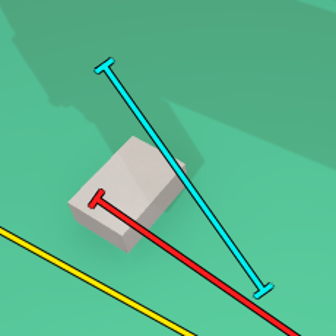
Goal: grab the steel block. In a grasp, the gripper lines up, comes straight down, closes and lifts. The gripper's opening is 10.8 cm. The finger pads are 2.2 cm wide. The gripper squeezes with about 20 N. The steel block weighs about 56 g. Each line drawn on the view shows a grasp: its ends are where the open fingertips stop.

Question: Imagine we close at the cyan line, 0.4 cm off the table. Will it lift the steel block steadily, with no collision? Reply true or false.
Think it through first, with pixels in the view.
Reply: Open fingertips: [104, 65] and [263, 291]
Way in: clear.
The fingers overlap it by 0.7 cm from their tips.
Width at the pads: 2.4 cm
Once gripped, the pads press on it about 10° from head-on.
Weight: about 56 g
Center of mass: [130, 192], 1.2 cm horizontally from the middle of where it's gripped
The pads can hold that.
Answer: true
